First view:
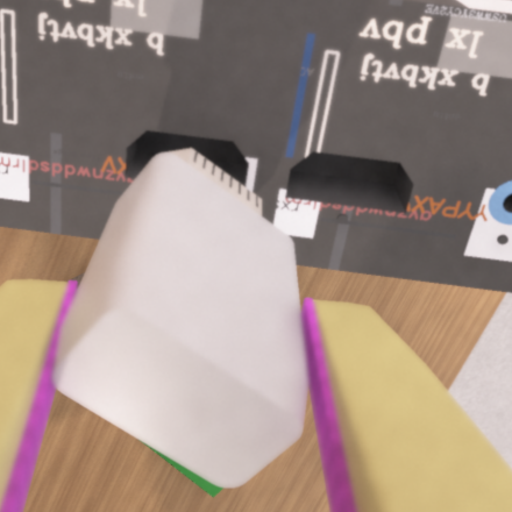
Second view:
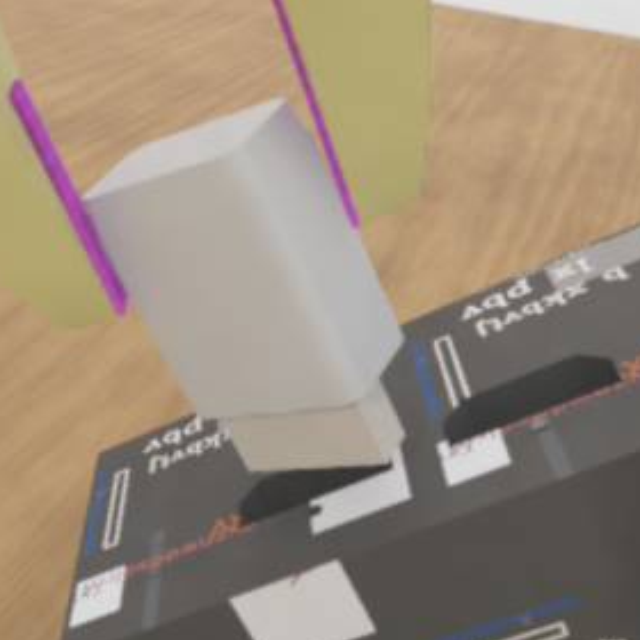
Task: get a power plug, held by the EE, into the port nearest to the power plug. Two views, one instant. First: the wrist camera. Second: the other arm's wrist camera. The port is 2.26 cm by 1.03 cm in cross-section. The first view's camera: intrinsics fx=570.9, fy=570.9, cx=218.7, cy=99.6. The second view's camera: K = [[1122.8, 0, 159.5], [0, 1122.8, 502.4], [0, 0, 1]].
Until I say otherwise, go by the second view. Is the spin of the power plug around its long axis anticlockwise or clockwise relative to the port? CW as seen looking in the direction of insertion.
Clockwise
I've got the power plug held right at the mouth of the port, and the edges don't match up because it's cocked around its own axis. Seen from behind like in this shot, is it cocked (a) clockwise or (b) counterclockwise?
a
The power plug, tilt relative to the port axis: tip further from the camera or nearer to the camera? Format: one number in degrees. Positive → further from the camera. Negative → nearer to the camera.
-1
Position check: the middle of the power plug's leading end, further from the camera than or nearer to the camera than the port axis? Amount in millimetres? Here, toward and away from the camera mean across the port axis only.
4 mm nearer
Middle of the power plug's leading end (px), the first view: [210, 192]
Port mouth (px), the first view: [187, 160]
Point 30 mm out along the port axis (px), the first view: [162, 266]
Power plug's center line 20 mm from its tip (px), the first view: [199, 262]
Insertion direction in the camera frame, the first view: [0.06, -0.38, 0.92]
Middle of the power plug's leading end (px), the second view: [331, 446]
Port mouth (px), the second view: [312, 479]
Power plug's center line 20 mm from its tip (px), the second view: [267, 321]
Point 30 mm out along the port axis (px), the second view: [217, 298]
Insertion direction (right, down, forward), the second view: [0.46, 0.75, 0.48]
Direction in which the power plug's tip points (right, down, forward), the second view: [0.47, 0.76, 0.45]
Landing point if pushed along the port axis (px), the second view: [346, 476]
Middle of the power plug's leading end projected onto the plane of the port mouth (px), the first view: [212, 176]
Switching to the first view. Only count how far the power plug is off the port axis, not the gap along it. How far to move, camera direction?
2 mm toward the camera.
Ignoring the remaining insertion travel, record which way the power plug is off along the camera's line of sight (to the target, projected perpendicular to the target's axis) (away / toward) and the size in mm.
Away, 2 mm
